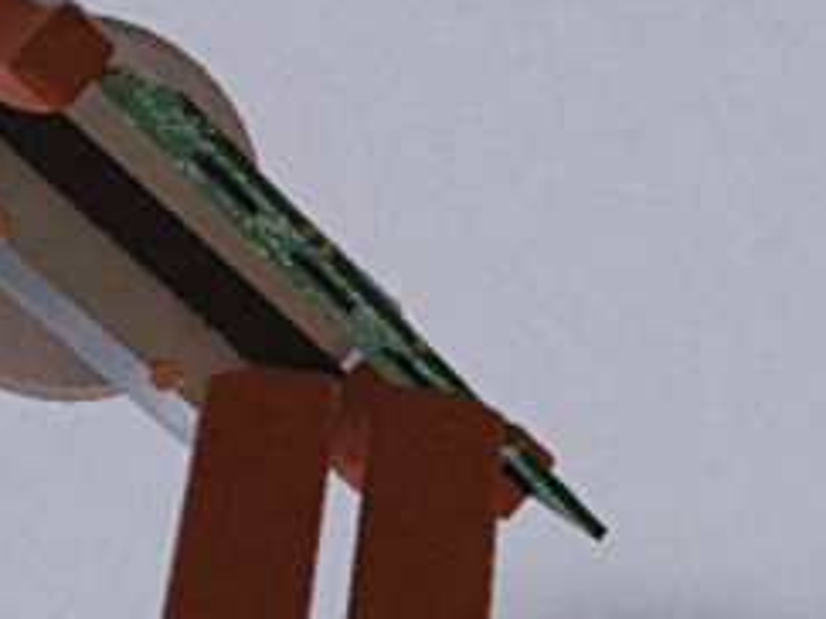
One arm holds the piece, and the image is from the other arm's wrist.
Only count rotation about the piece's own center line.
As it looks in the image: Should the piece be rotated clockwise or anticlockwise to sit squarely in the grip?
Anticlockwise

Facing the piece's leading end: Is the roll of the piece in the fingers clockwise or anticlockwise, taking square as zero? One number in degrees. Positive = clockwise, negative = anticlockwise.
2

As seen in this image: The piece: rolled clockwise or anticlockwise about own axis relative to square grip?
Clockwise
